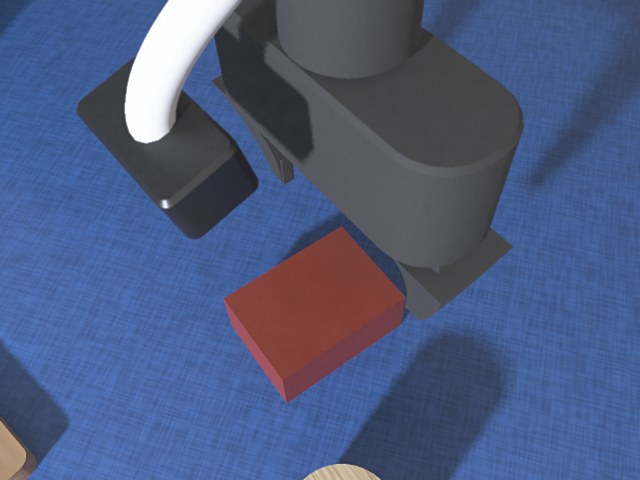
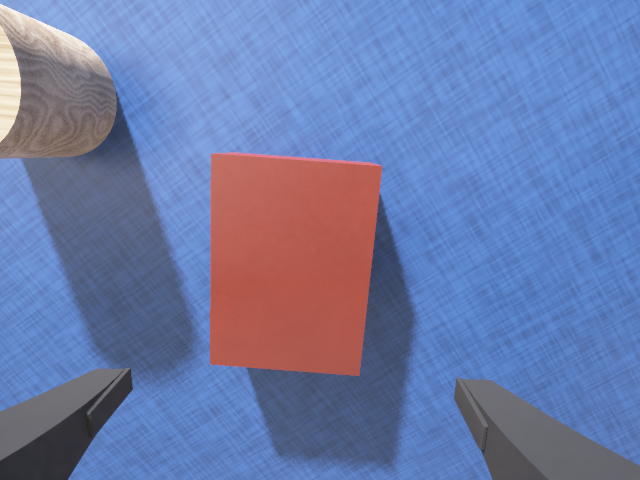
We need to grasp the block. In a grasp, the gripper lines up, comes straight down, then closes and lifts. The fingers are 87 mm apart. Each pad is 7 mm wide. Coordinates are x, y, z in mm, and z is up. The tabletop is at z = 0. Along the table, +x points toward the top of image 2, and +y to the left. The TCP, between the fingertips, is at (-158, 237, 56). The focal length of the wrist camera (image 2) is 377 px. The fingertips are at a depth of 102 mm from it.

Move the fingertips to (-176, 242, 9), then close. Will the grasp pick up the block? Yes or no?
No

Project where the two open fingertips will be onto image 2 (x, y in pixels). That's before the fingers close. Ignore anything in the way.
(185, 350) and (401, 356)

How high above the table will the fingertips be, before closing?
9 mm
